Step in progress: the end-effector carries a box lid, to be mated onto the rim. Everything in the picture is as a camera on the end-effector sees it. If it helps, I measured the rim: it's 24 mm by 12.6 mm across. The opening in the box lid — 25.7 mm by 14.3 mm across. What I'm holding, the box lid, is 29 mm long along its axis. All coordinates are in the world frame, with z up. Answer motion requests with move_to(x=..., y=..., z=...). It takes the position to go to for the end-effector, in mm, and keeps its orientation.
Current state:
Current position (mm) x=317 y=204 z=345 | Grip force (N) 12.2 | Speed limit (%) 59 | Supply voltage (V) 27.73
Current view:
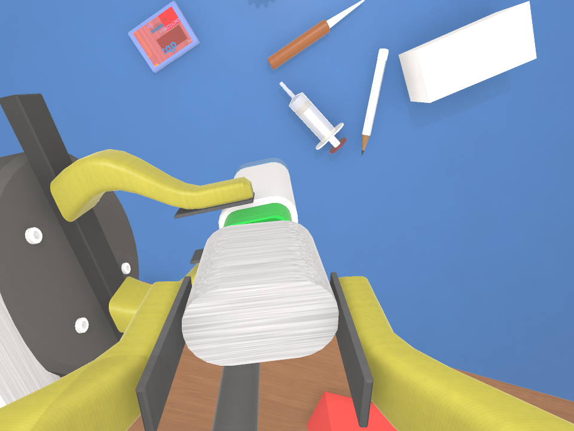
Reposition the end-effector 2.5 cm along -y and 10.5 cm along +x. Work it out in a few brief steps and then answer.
Now at x=317 y=204 z=345
Move by x=105 y=-25 z=0
x: 317 + 105 = 422
y: 204 - 25 = 179
z: 345 + 0 = 345
So: move_to(x=422, y=179, z=345)
